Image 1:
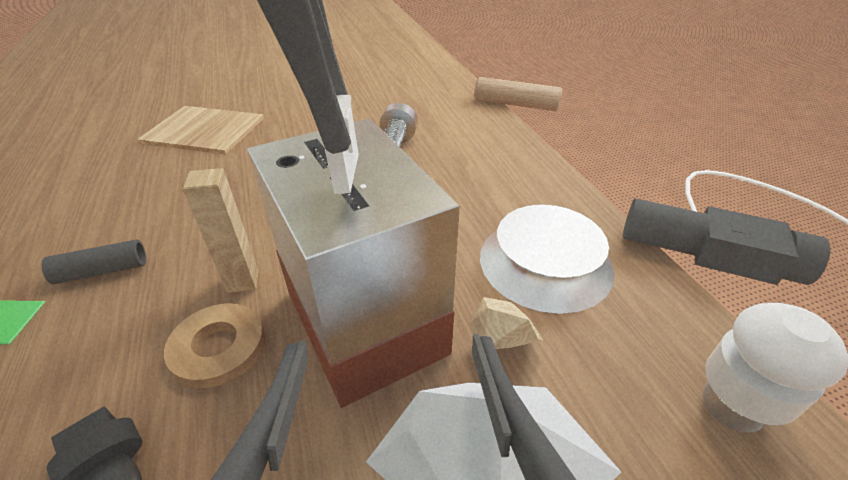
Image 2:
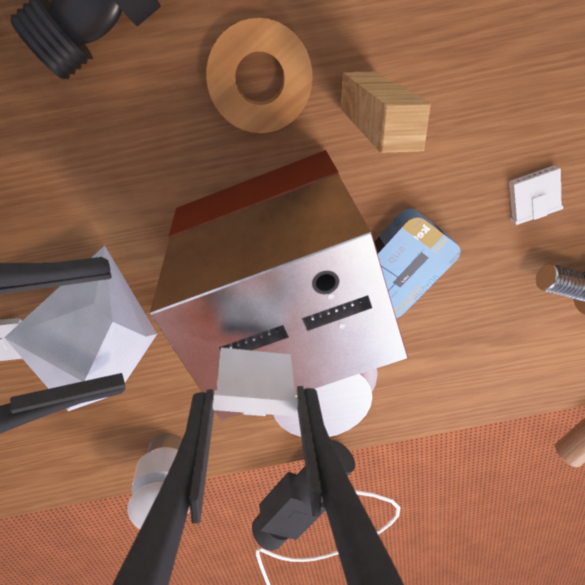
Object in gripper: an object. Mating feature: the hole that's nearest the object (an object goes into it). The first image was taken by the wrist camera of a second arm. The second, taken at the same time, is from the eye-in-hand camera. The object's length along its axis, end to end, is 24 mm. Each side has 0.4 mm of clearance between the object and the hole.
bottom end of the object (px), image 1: [347, 173]
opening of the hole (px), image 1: [348, 191]
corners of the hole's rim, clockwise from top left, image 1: [329, 177], [344, 173], [370, 206], [353, 211]
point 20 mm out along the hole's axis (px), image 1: [342, 143]
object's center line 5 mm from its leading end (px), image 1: [345, 161]
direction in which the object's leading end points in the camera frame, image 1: [0.03, 0.72, 0.69]
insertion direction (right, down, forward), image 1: [0.00, 0.75, 0.67]
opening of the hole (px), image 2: [254, 342]
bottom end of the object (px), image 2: [255, 356]
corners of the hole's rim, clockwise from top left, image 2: [218, 347], [283, 324], [289, 337], [225, 359]
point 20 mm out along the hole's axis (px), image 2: [256, 380]
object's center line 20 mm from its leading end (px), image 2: [255, 397]
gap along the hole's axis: 7.7 mm
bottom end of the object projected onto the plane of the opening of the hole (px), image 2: [254, 342]
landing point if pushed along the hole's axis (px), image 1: [349, 191]
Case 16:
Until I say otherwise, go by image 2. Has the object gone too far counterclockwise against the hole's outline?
No
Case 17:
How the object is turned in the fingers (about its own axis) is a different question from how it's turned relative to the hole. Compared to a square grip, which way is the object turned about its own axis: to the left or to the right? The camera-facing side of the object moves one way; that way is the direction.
right
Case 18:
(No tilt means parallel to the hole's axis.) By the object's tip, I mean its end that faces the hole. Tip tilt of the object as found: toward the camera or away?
As found, the tip is tilted 2° away from the camera.
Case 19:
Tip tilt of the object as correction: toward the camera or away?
As correction, the tip should be tilted 2° toward the camera.
